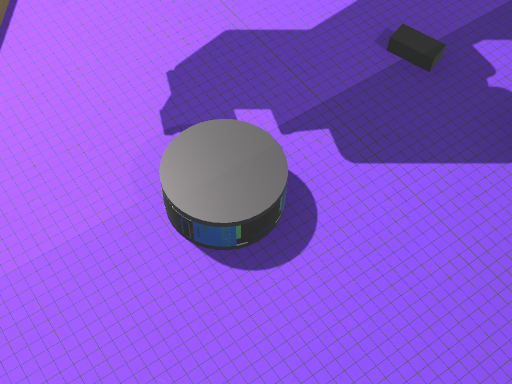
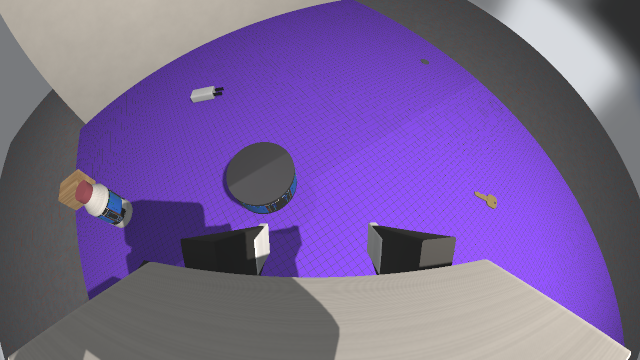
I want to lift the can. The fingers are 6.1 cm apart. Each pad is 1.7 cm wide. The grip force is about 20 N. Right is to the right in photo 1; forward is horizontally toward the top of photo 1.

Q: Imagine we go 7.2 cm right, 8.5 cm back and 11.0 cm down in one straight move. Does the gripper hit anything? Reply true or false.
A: true
